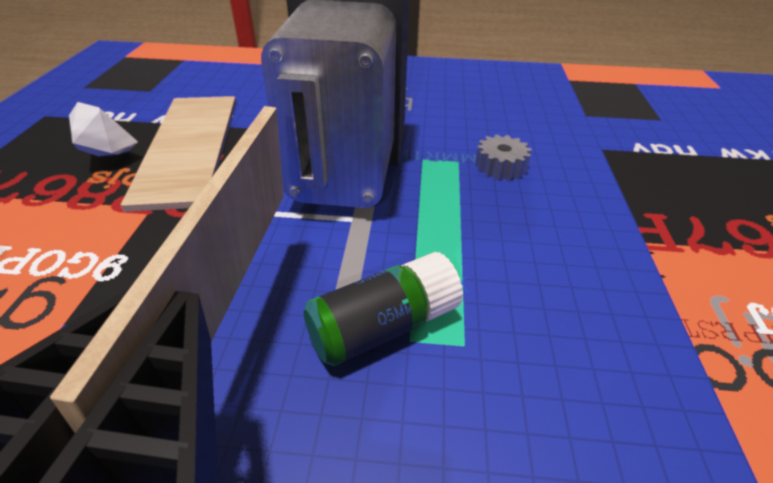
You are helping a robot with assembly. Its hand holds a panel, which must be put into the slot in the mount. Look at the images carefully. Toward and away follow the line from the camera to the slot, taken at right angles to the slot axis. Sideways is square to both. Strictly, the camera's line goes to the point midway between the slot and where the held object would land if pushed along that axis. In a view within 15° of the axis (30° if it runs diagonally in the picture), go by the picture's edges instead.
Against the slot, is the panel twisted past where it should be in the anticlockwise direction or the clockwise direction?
clockwise
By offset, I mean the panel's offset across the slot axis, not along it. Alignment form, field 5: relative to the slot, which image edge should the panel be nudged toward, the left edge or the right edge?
Right edge
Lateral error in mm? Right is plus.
-5.3 mm
